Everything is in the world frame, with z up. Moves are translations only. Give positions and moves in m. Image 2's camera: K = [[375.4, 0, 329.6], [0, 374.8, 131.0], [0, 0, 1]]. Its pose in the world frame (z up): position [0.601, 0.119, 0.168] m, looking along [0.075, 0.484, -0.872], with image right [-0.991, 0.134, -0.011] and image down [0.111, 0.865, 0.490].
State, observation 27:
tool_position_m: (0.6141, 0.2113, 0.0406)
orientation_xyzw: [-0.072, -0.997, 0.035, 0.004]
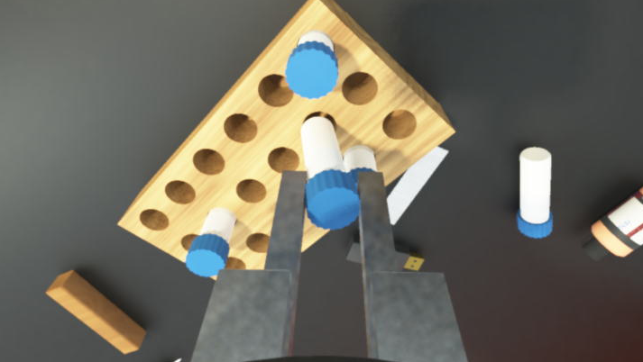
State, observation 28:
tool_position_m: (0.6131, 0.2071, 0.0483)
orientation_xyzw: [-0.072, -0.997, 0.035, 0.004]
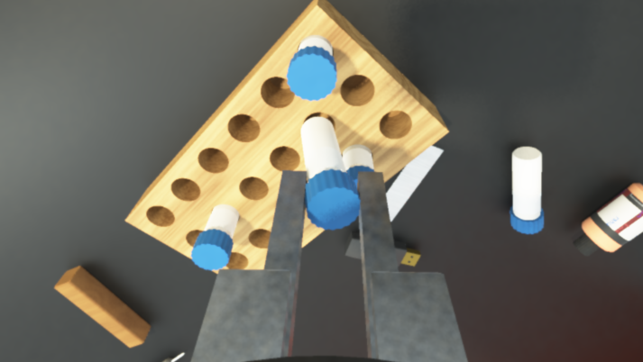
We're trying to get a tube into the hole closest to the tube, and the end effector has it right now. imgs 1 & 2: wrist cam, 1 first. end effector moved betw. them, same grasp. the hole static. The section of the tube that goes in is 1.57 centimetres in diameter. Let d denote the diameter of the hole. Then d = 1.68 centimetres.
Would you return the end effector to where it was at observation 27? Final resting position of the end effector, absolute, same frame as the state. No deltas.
(0.6141, 0.2113, 0.0406)
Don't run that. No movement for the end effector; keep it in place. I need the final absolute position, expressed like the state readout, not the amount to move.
(0.6131, 0.2071, 0.0483)
